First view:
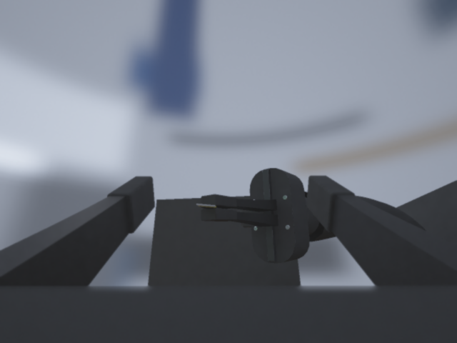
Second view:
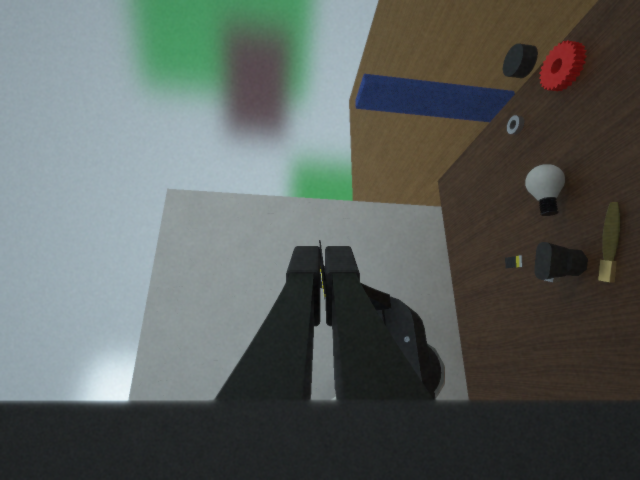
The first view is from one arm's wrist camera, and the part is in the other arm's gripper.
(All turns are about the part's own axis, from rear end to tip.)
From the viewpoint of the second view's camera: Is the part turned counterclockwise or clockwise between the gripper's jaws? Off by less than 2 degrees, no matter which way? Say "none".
counterclockwise
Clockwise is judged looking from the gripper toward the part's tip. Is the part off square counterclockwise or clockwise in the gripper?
counterclockwise
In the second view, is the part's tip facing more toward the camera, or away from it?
away
